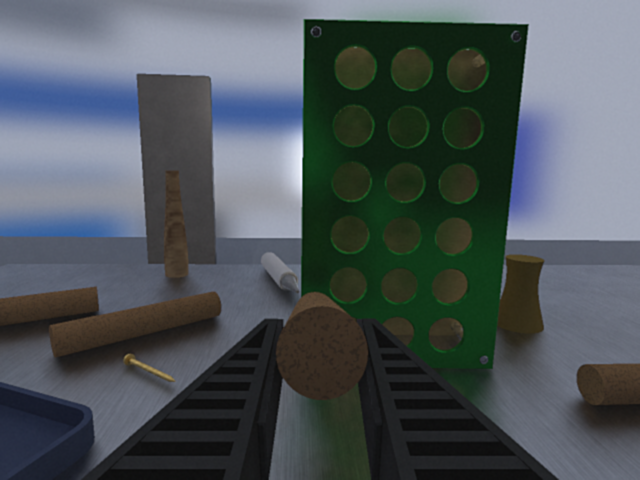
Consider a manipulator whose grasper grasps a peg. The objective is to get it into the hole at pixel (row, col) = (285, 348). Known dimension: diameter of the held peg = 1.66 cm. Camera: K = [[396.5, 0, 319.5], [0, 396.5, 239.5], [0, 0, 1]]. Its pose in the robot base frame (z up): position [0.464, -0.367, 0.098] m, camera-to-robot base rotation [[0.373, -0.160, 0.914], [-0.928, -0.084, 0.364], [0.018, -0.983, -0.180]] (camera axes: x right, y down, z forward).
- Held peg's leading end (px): (314, 312)
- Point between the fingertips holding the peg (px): (320, 341)
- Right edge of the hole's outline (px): (366, 283)
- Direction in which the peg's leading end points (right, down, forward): [-0.03, 0.10, 0.99]
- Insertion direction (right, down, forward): [-0.01, -0.18, 0.98]
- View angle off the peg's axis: 5°
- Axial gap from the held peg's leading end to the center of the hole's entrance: 28.6 mm
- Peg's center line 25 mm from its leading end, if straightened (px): (314, 338)
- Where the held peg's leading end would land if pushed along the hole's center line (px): (315, 291)
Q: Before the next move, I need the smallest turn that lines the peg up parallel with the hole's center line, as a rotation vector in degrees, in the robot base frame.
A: [6, -15, -1]
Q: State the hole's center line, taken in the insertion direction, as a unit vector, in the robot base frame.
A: [0.92, 0.38, 0.00]
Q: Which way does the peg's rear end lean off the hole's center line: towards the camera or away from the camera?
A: Towards
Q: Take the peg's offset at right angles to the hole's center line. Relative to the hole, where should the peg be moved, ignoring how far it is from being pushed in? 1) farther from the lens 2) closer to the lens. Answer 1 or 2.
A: 2
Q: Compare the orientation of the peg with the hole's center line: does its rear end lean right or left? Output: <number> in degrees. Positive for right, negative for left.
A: 3
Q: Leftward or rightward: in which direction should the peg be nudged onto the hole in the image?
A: Rightward
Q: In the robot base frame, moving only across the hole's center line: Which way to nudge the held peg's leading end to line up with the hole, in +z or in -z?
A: +z
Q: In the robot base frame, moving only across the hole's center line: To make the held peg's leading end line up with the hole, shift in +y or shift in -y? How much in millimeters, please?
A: -y, 14.7 mm
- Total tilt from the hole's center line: 16°
